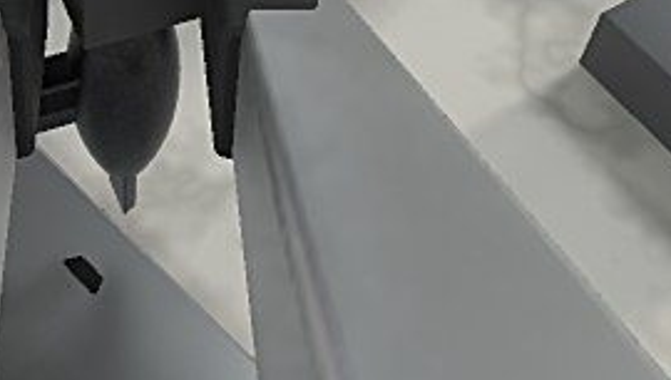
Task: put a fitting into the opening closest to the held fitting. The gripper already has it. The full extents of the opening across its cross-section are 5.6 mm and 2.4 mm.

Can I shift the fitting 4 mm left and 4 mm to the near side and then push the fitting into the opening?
No. Tilt the fitting's tail end 2 degrees right and 4 degrees to the far side, pivoting on its tip. Roll it 21 degrees counterclockwise, as seen from its tail end. Then make that move, and push it straight in.

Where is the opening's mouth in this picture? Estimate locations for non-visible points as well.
[85, 272]

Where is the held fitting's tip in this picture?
[123, 194]

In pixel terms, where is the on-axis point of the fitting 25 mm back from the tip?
[123, 48]

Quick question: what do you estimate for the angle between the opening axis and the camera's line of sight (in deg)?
31 degrees

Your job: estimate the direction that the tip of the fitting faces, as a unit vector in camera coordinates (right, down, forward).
[0.00, 0.65, 0.76]

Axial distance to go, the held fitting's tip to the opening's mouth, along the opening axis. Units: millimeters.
9 mm

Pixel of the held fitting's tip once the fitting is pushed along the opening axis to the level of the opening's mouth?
[120, 240]

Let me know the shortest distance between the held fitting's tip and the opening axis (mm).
6 mm
